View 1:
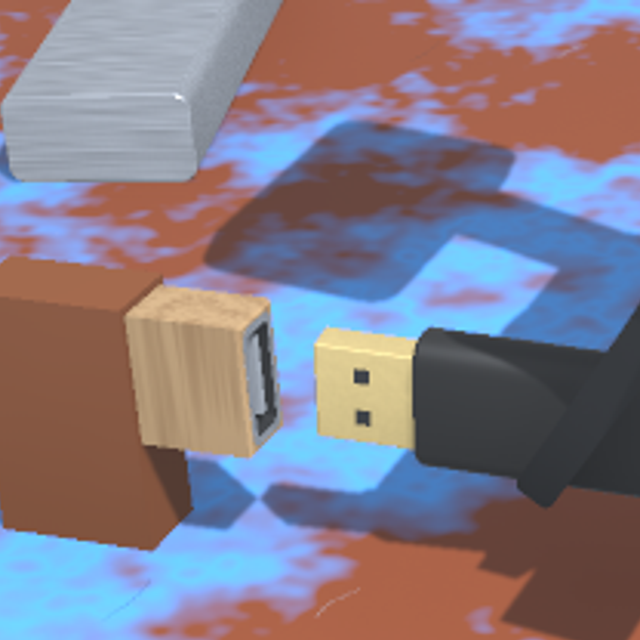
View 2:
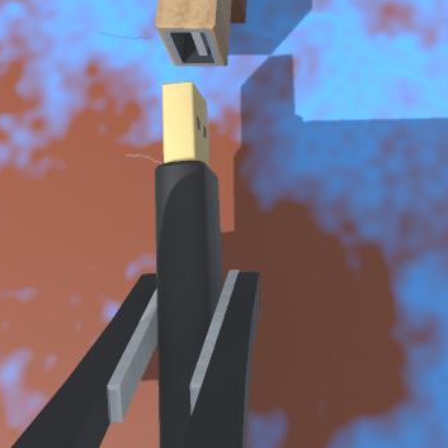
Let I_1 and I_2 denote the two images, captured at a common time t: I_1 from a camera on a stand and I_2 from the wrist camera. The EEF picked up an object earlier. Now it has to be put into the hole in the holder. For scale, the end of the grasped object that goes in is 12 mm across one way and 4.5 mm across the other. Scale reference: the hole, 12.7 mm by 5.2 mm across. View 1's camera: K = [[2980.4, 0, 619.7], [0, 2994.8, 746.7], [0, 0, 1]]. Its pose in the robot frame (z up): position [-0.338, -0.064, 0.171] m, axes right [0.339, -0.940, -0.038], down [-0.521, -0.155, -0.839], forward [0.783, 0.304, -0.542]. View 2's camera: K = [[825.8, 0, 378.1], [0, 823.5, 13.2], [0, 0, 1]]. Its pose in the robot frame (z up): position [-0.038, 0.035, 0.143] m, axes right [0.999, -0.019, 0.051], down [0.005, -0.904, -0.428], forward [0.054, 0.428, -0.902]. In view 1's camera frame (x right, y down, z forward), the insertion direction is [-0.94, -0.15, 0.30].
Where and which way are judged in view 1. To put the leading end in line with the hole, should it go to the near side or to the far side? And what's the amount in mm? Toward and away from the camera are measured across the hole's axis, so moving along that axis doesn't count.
1 mm to the far side
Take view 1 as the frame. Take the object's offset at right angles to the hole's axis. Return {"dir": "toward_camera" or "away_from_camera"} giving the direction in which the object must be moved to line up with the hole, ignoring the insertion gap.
{"dir": "away_from_camera"}
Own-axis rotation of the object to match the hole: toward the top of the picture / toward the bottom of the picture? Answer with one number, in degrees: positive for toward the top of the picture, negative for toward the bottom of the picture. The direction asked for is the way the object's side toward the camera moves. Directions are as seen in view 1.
+2
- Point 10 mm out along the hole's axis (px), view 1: (341, 389)
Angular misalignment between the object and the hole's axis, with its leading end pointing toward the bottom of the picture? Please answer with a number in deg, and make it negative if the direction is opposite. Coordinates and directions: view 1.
-1
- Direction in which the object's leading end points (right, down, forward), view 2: [-0.11, -0.93, 0.36]
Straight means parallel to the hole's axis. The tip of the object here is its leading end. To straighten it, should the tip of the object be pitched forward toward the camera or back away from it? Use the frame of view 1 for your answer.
The tip should be pitched back away from the camera.
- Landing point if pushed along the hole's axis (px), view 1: (259, 373)
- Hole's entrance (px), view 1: (262, 379)
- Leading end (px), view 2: (185, 92)
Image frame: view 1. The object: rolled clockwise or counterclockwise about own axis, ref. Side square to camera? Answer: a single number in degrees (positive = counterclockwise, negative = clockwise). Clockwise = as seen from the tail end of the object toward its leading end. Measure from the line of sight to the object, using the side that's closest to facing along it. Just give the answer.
+31
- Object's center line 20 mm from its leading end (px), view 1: (489, 405)
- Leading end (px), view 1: (321, 381)
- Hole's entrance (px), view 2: (193, 48)
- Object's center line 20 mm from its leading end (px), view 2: (189, 226)
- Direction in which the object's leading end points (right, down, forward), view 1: [-0.97, -0.16, 0.19]
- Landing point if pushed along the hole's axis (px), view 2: (189, 46)
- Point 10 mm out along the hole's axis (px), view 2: (188, 108)
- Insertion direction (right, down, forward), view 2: [-0.02, -0.90, 0.43]
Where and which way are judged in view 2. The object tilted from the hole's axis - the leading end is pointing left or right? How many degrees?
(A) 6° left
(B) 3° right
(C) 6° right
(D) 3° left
A
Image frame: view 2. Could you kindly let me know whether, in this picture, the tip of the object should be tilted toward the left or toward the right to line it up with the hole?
The tip should be tilted toward the right.
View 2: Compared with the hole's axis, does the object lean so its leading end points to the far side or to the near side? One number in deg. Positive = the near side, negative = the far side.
+3
